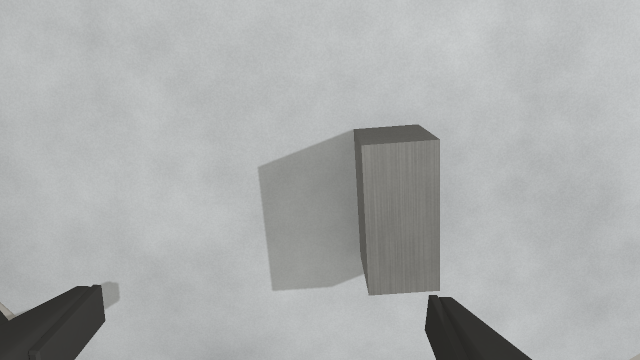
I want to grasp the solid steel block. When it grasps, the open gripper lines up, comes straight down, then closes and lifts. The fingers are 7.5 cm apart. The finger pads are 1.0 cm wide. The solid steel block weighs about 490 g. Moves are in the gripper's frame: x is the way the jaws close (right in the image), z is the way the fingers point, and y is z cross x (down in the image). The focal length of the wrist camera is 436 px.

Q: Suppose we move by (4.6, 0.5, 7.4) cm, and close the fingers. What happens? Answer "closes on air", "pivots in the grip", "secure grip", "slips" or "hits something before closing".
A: secure grip

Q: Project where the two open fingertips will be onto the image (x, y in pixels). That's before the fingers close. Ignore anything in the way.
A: (308, 215) and (494, 221)

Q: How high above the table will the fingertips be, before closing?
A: 2.8 cm

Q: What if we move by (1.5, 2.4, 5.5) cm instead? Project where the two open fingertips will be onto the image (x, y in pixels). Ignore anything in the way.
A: (222, 279) and (424, 285)

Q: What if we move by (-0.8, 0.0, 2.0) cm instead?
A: (108, 262) and (380, 270)

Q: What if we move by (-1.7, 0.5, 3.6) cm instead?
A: (104, 251) and (342, 258)

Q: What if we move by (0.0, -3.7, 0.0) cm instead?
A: (86, 147) and (444, 160)

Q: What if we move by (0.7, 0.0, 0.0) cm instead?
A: (134, 303) and (455, 312)
